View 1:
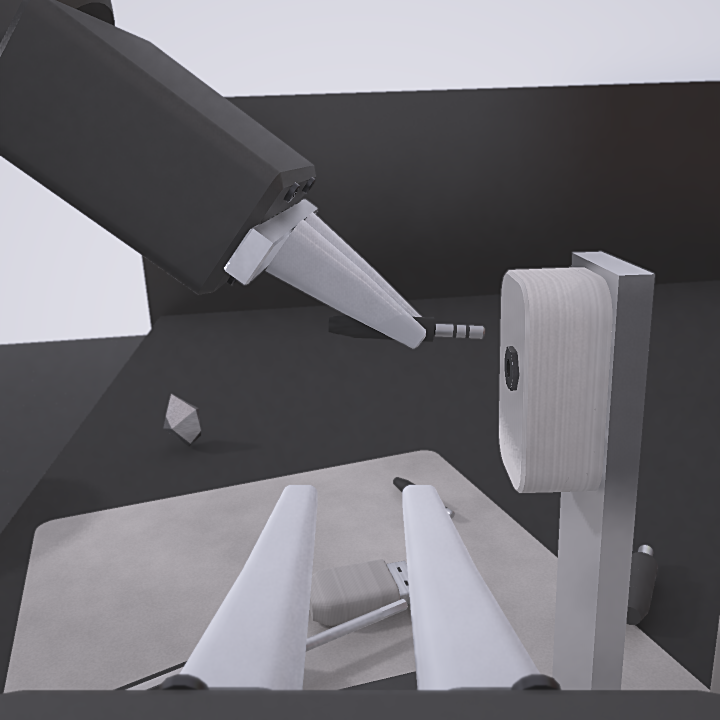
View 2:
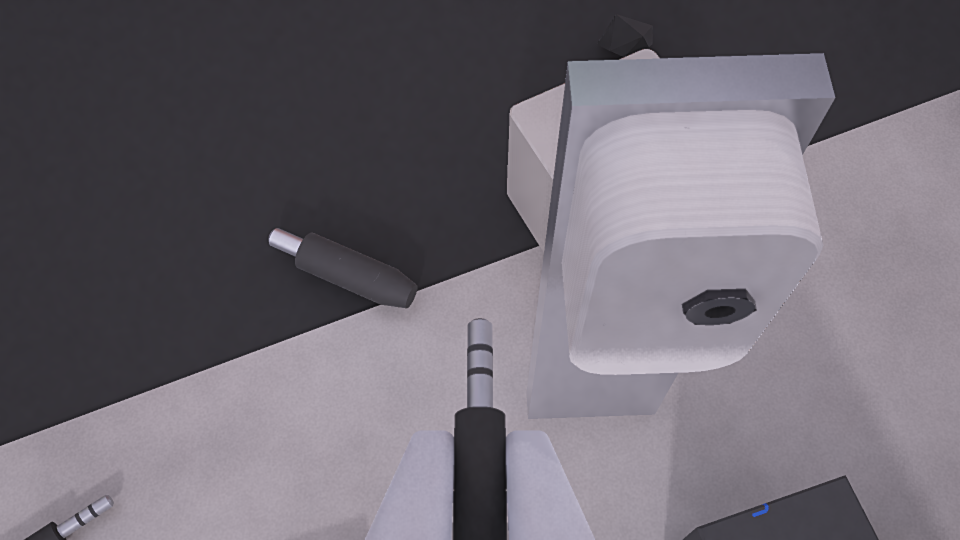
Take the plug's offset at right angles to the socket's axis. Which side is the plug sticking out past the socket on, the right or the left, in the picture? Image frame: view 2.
left

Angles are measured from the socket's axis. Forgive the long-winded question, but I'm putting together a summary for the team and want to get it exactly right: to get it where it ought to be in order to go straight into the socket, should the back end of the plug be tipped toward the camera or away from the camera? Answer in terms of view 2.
Away

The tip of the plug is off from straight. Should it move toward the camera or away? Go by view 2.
toward
